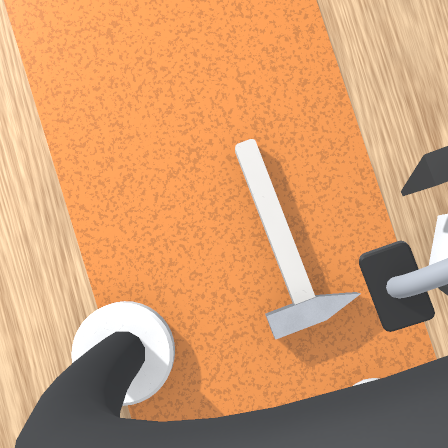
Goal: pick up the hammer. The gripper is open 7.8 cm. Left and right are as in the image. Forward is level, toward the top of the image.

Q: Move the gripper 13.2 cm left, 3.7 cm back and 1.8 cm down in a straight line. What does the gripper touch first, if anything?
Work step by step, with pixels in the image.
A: Path of the gripper's tip: [428, 236] to [270, 280]
Height above the table: 4.5 cm to 2.7 cm
Nothing is in the way.
Answer: Nothing
